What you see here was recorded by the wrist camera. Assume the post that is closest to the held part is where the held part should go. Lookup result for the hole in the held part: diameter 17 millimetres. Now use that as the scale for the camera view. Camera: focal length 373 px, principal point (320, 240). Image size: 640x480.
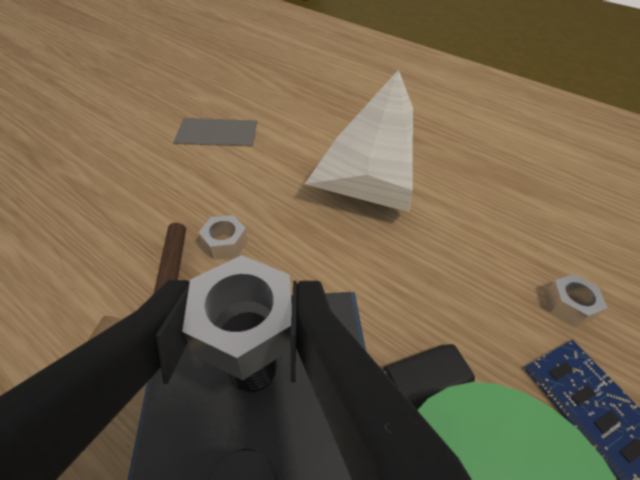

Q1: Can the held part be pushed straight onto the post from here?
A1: Yes. It's lined up and straight, so slide it straight on.
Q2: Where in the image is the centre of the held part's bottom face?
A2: (244, 327)
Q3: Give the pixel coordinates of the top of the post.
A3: (245, 334)
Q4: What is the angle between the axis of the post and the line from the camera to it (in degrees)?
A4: 28°
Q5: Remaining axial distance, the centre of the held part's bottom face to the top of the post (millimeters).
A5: 3 mm
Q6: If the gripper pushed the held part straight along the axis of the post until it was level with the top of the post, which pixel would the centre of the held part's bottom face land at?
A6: (245, 333)
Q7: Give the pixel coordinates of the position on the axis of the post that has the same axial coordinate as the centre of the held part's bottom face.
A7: (244, 328)
